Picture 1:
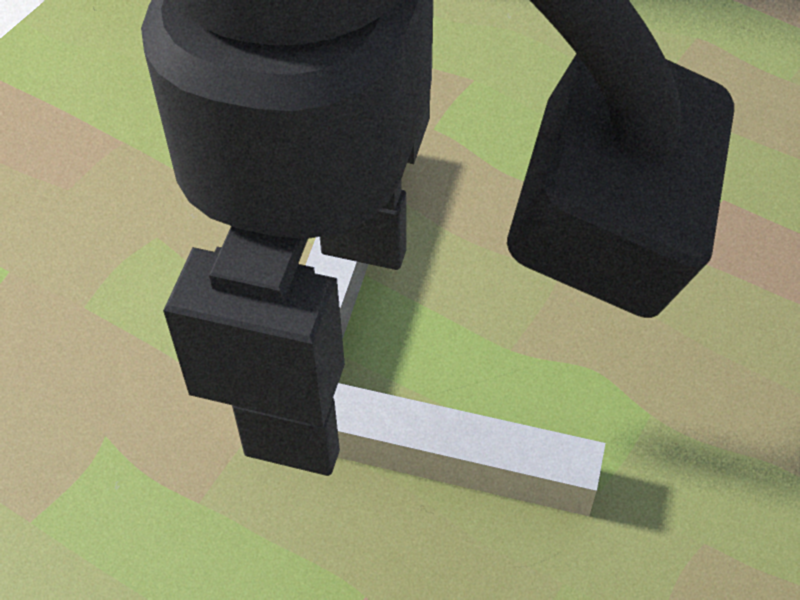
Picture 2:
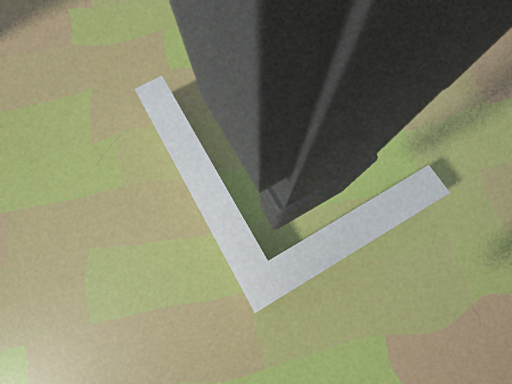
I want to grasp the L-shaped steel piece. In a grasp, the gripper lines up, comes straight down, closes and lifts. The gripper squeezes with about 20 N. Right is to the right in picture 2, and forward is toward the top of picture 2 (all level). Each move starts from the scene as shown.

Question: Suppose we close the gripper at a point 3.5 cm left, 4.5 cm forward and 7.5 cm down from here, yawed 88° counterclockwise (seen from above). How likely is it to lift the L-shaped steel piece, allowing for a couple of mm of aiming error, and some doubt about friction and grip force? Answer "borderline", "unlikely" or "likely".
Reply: likely

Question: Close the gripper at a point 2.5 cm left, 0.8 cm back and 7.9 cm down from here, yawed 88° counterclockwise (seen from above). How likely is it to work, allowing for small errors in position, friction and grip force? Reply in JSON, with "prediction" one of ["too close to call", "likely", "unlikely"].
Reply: {"prediction": "unlikely"}

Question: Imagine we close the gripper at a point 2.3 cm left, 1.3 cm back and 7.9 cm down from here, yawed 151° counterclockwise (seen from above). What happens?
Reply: A finger hits the L-shaped steel piece on the way in.

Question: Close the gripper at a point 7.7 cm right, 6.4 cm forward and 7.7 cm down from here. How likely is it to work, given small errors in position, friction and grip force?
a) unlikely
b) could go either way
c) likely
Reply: a
